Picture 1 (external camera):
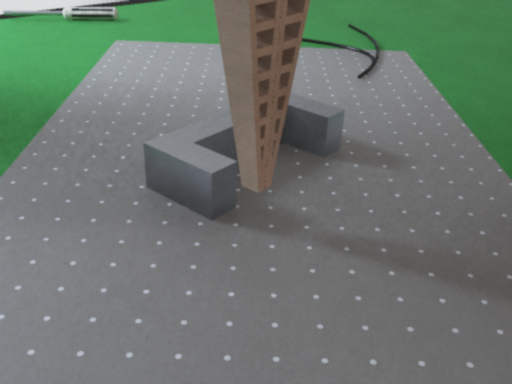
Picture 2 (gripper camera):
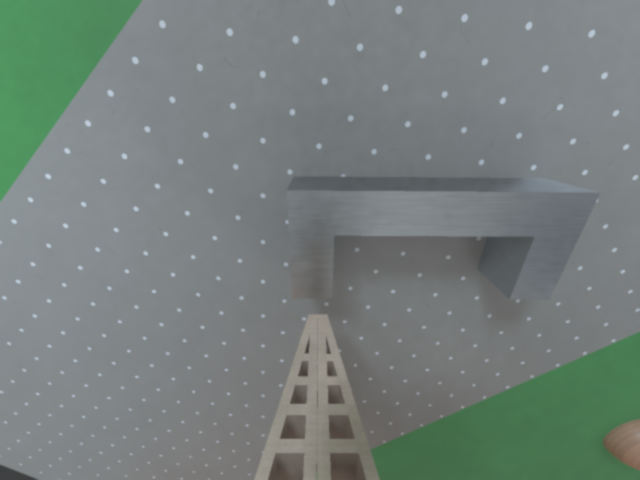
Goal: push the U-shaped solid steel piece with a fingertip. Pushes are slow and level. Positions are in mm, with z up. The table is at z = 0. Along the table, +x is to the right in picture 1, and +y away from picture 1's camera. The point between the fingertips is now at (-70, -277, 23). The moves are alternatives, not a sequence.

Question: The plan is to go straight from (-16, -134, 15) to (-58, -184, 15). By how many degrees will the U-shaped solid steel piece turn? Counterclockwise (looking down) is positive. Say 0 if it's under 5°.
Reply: 0

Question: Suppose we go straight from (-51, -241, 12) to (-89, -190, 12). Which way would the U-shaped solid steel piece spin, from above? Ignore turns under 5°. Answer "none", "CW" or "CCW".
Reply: none

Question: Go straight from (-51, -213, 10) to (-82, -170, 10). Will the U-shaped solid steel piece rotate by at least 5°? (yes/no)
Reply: yes

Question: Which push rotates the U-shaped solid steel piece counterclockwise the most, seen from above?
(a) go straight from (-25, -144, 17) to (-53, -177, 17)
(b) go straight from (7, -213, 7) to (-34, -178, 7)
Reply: (b)

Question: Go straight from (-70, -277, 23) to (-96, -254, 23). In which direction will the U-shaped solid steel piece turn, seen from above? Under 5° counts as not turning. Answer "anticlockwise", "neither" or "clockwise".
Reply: clockwise

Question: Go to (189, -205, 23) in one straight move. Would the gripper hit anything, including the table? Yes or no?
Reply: No

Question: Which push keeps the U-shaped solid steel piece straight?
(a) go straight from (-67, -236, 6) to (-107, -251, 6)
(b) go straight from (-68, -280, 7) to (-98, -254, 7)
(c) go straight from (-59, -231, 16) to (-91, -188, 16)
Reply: (c)

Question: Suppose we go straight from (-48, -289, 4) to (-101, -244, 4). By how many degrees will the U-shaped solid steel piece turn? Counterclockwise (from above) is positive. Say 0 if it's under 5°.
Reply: -19

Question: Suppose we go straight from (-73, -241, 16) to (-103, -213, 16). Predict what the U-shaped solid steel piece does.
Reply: It slides, and turns clockwise by about 15° (seen from above).

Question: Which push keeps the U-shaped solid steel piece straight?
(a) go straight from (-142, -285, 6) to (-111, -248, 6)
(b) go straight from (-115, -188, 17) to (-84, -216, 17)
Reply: (a)

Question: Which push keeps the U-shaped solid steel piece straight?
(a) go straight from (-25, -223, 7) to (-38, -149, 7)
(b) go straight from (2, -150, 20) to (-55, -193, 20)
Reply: (b)
